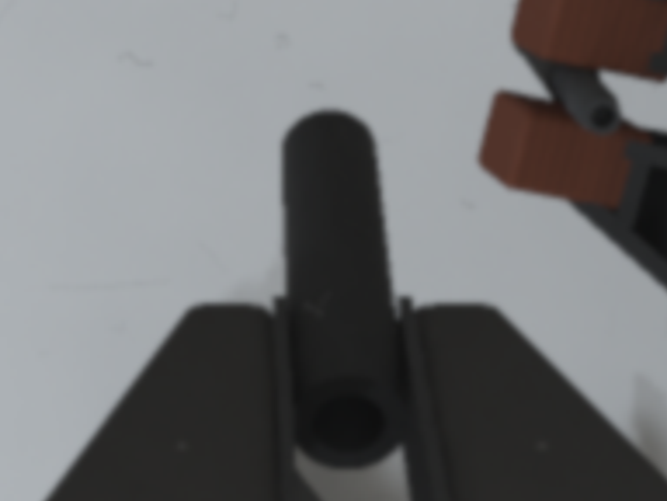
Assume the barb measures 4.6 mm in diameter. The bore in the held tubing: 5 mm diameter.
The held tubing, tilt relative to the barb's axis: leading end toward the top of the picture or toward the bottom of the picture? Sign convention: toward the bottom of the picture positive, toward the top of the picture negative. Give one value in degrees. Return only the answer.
-20
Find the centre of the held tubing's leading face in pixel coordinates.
x=328, y=150
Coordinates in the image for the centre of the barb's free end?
x=603, y=116
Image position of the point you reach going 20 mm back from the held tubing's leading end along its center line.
x=338, y=280
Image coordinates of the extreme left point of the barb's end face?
x=584, y=116
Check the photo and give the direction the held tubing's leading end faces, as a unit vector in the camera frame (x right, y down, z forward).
[0.00, -0.55, 0.84]
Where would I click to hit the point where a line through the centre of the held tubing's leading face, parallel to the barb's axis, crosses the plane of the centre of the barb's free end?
x=332, y=107
